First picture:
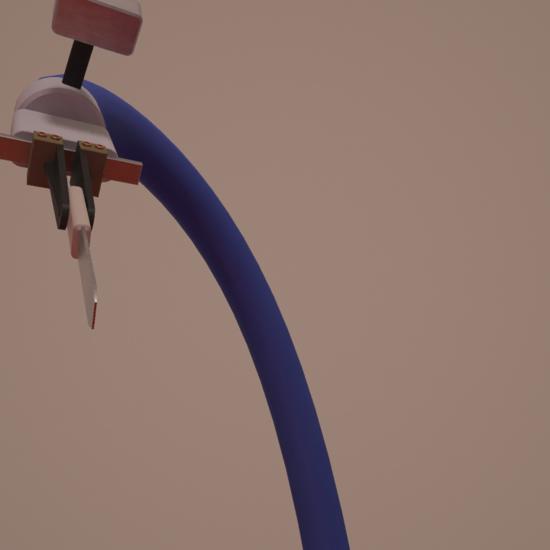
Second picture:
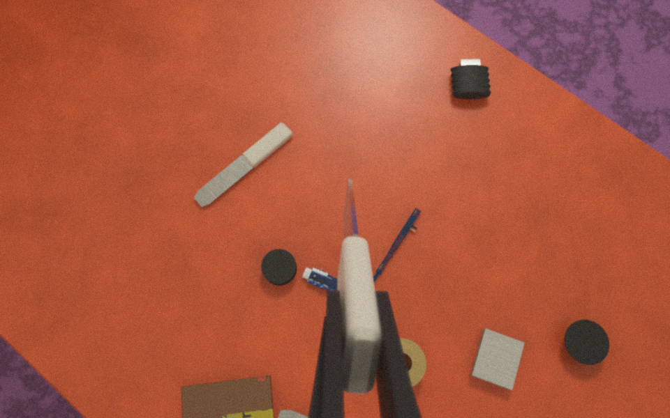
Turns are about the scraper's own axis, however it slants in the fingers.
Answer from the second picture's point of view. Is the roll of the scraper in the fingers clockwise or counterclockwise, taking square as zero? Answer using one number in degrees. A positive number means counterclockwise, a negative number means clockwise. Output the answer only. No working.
-5.4
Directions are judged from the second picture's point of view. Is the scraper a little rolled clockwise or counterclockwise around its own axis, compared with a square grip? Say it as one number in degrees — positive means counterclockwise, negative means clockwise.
-5.4
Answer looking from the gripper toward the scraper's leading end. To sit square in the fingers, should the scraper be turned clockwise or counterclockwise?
counterclockwise
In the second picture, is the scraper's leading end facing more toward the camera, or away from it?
away
